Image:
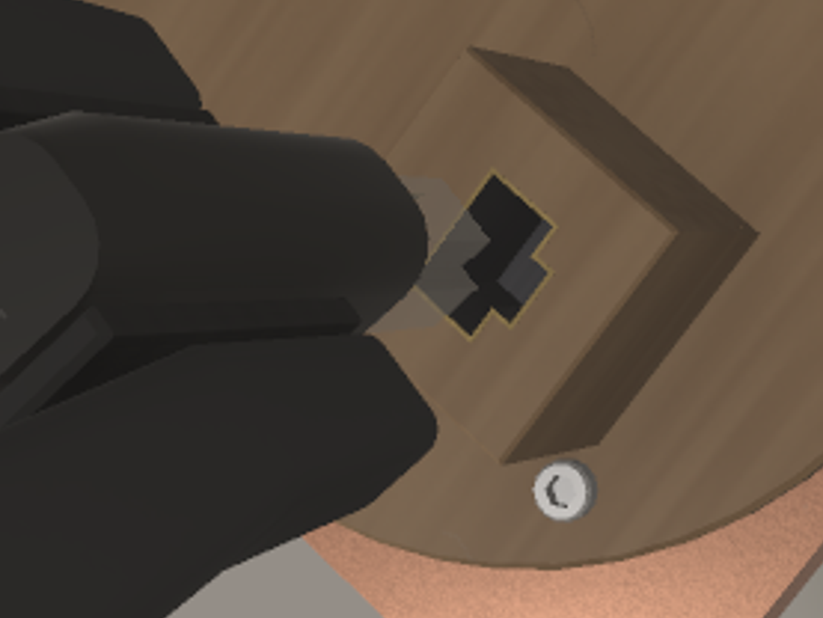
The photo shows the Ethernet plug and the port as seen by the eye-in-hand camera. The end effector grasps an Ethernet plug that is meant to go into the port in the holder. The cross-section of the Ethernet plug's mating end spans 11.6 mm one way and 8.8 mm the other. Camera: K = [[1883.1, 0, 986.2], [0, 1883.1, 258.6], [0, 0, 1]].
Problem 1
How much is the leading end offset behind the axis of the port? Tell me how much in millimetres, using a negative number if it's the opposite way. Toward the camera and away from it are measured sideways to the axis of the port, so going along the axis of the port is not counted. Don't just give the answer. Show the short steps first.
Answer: Leading end at (417, 255), port at (482, 255)
Gap along the axis ≈ 10.2 mm
Pushed straight in, it lands at (479, 255)
Its miss has a component of 2.2 px away from the viewer
Scale that way ≈ 10.4 px/mm
Offset = 2.2 / 10.4 = 0.2 mm
Final answer: 0.2
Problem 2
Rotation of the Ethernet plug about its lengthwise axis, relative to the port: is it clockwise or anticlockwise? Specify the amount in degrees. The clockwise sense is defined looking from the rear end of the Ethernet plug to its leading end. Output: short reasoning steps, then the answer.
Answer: Across its leading end, its midline runs from (385, 213) to (449, 296)
Matched to the port, that would run from (378, 221) to (456, 289)
So it's rolled about 11° clockwise
Final answer: 11° clockwise
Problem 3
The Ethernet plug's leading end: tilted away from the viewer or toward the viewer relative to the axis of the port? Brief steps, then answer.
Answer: If it were straight, the Ethernet plug would be seen about 31° from end-on
It's seen about 28° from end-on
Its rear end leans 31 - 28 = 3° toward the viewer, so its leading end points away from the viewer
Final answer: Away
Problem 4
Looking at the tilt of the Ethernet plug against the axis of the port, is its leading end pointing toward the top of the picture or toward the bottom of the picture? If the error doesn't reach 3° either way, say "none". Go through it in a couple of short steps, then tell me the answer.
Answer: Leading end at (417, 255)
30 mm back along its center line: (197, 259)
If it were straight, that would be at (174, 253)
The difference has a component of 5.3 px toward the bottom of the picture
At about 15.1 px/mm, that's 5.3 / 15.1 = 0.4 mm
Its rear end leans asin(0.4 / 30) = 1° that way, so its leading end points toward the top of the picture
Final answer: none
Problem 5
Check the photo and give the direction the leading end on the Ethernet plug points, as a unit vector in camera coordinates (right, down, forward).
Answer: [0.19, -0.01, 0.98]
